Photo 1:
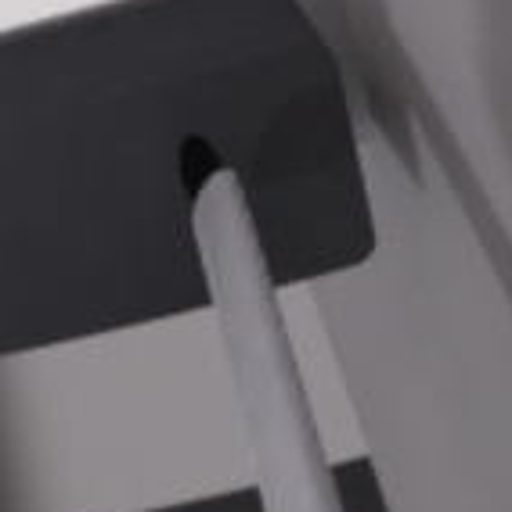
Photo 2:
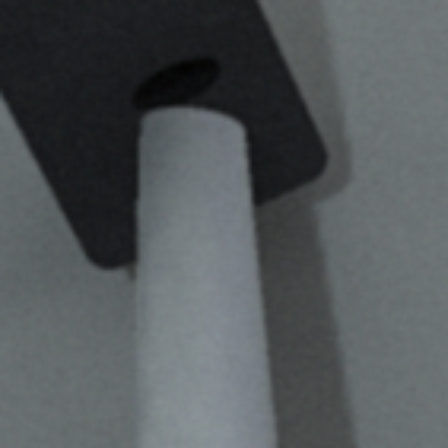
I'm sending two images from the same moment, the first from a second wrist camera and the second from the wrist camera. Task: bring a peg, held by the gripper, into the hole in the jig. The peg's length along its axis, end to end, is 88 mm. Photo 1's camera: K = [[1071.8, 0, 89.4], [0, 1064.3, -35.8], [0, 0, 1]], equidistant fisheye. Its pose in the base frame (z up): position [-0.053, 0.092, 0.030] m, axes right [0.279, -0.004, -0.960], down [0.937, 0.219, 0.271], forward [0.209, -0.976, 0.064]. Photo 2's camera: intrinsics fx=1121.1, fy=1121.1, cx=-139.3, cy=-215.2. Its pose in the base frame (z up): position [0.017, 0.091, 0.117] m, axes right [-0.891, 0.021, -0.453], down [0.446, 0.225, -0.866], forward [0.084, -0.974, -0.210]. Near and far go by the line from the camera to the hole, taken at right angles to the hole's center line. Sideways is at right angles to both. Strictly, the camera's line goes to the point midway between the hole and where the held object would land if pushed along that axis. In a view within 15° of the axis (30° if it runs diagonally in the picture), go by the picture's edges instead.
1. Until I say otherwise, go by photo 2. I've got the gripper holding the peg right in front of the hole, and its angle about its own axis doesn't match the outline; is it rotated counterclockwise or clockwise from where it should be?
It's rotated 25° clockwise from where it should be.

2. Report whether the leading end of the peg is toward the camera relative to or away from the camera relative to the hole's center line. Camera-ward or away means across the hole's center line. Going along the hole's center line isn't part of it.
Away

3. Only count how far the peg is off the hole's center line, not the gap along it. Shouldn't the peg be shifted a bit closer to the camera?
Yes

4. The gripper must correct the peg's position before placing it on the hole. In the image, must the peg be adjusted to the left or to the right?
To the right
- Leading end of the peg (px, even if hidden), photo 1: (215, 201)
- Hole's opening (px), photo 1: (202, 174)
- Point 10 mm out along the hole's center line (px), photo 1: (209, 204)
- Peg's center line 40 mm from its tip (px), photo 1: (283, 442)
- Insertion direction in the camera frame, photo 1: [0.00, -0.22, 0.98]
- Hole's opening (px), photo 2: (176, 84)
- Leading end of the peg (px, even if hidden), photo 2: (191, 123)
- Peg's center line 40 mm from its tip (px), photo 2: (202, 390)
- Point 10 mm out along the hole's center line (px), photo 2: (199, 123)
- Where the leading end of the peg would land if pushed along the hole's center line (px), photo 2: (173, 92)
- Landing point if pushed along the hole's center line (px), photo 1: (209, 177)
